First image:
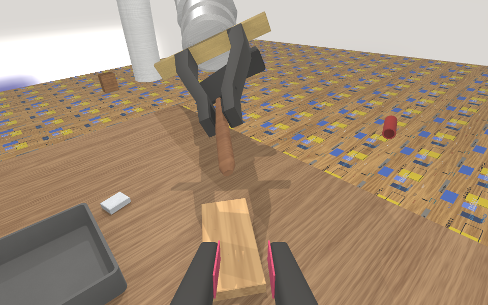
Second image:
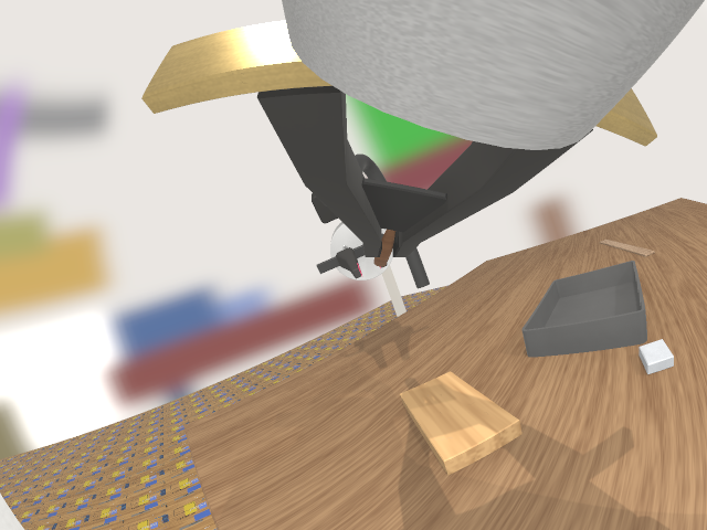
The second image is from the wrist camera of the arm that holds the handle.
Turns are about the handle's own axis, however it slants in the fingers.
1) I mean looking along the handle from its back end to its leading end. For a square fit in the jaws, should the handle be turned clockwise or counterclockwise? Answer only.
counterclockwise
